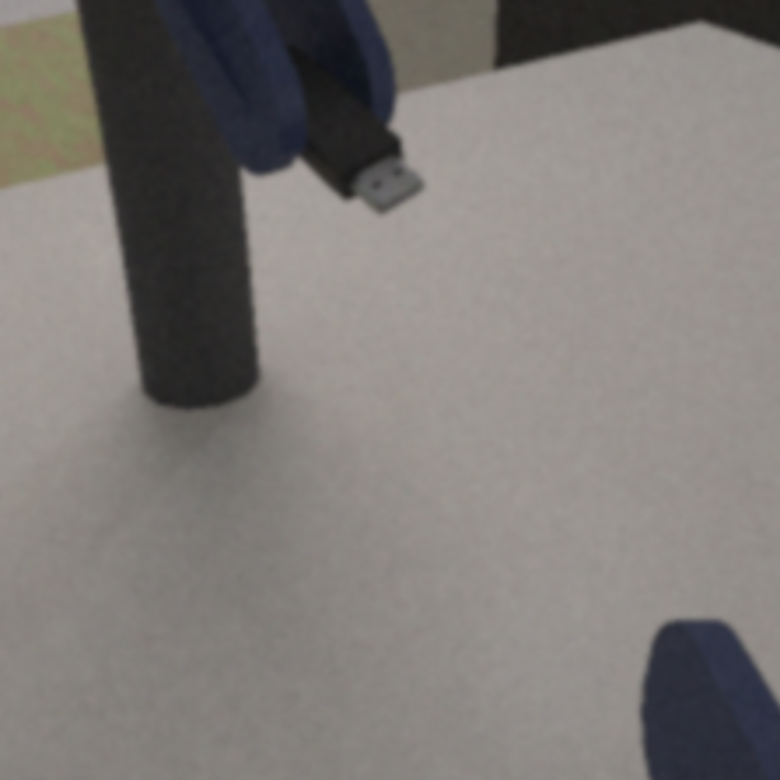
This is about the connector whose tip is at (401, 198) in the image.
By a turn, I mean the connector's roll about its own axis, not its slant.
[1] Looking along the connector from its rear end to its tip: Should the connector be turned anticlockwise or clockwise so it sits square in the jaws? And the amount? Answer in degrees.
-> anticlockwise, 16 degrees

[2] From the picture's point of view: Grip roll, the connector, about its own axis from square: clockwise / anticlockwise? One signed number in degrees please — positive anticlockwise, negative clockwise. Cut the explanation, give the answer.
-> 16

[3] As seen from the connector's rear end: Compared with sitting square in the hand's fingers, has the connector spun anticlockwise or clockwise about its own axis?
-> clockwise

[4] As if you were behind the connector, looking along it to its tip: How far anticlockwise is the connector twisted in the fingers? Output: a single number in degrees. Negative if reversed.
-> -16
